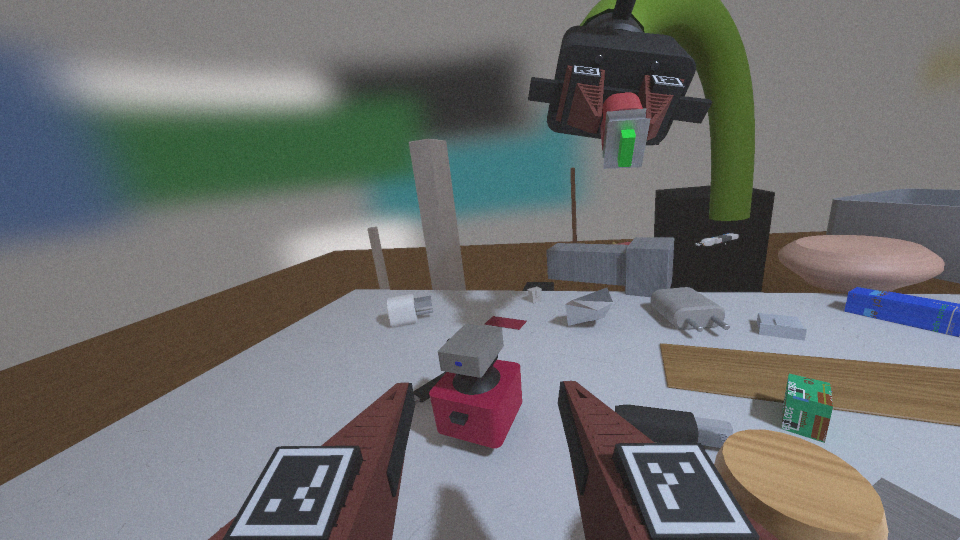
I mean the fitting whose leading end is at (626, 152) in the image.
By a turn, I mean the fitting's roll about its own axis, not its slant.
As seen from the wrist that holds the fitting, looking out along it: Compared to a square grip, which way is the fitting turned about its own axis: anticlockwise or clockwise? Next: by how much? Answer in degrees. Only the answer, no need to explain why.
12.4° clockwise

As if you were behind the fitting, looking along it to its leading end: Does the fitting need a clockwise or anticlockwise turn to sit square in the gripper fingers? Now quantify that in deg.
12.4° anticlockwise

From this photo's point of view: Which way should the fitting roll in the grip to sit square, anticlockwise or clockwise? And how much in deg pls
12.4° clockwise

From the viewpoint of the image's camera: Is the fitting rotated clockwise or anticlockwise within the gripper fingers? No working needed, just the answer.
anticlockwise
